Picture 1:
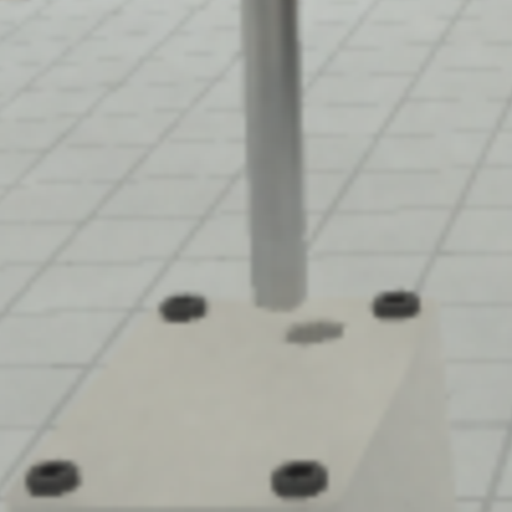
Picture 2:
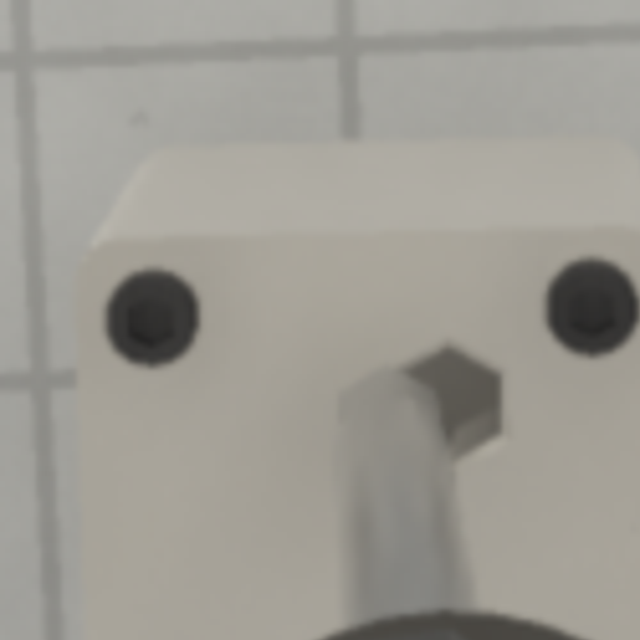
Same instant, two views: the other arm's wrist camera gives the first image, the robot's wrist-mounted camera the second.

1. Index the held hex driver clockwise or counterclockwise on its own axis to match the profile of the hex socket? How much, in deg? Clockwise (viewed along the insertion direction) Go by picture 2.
0 degrees
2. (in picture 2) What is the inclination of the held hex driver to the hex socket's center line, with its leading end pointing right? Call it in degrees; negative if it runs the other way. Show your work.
Leading end at (386, 418)
30 mm back along its center line: (400, 537)
If it were straight, that would be at (368, 558)
The difference has a component of 30.4 px right
At about 17.07 px/mm, that's 30.4 / 17.07 = 1.8 mm
Its back end leans asin(1.8 / 30) = 3° that way, so its leading end points left
Answer: -3
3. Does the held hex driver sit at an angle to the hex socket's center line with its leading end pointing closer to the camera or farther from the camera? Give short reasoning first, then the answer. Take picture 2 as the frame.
If it were straight, the held hex driver would be seen about 16° from end-on
It's seen about 13° from end-on
Its back end leans 16 - 13 = 3° closer to the camera, so its leading end points farther from the camera
Answer: Farther
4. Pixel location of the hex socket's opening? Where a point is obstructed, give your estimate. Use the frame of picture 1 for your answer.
(313, 331)
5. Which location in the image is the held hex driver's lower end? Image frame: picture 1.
(280, 303)
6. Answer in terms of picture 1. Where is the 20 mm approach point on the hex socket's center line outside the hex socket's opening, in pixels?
(297, 191)
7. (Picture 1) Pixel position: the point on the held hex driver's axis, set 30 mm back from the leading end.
(272, 87)
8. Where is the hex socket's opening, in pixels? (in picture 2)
(449, 407)
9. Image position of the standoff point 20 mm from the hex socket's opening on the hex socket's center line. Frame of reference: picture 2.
(444, 492)
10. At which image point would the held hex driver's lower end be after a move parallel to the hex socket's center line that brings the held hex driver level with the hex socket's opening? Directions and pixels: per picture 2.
(388, 402)
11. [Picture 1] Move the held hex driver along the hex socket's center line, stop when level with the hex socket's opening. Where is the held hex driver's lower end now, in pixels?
(283, 330)
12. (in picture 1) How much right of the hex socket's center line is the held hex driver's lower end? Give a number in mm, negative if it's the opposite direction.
-3.9
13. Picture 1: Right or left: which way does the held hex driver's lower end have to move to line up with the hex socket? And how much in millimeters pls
Right, 3.9 mm
